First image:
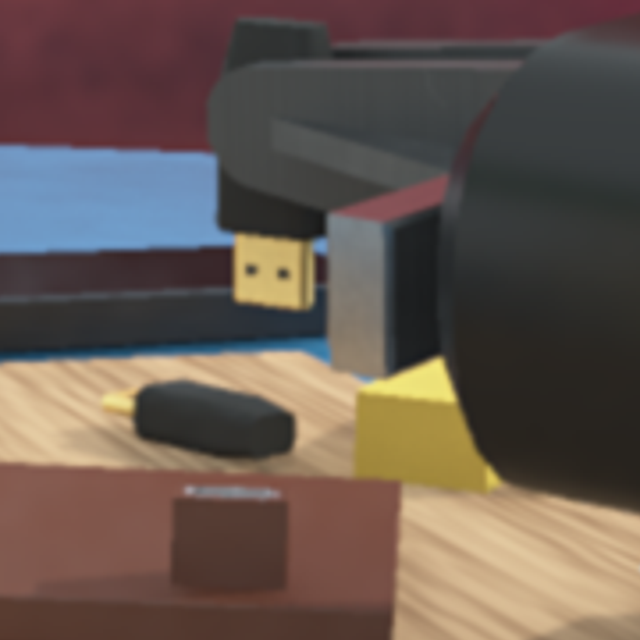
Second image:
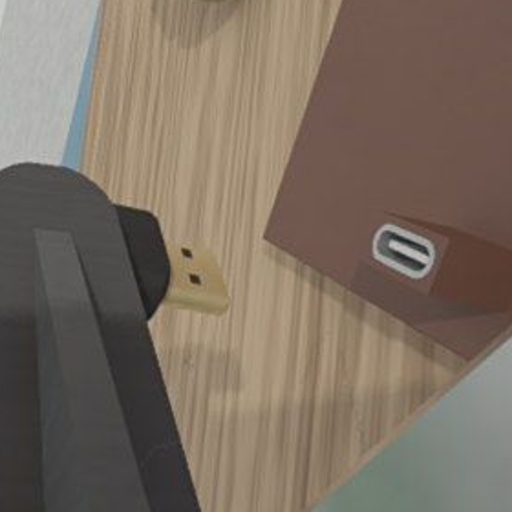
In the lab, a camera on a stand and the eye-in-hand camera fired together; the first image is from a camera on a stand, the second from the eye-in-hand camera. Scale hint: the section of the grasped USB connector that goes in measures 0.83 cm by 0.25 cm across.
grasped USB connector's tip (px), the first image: (272, 304)
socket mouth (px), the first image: (232, 492)
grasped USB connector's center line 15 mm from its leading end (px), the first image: (277, 150)
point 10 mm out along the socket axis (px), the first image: (234, 396)
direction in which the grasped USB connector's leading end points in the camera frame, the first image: [-0.06, 0.96, 0.26]
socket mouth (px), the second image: (402, 250)
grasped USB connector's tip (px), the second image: (216, 282)
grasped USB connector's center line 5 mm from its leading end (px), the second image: (168, 272)
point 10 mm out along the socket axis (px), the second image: (316, 231)
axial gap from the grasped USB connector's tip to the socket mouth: 21 mm
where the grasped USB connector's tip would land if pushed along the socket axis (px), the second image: (403, 319)
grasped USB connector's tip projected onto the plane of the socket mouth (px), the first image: (266, 508)

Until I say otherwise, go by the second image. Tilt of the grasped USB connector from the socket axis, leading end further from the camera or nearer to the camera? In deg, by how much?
0 degrees

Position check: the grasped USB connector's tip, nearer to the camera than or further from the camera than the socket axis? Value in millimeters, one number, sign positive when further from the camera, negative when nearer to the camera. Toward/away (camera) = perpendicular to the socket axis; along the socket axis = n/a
-3

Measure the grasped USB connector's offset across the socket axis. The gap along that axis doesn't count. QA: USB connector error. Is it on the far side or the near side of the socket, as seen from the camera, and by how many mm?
Near side, 3 mm

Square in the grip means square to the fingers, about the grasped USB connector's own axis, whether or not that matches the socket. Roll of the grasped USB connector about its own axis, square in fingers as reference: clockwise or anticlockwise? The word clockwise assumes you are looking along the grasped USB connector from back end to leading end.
anticlockwise

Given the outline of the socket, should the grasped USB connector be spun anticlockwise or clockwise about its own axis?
anticlockwise

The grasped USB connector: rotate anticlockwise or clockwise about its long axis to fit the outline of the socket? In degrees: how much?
25 degrees anticlockwise
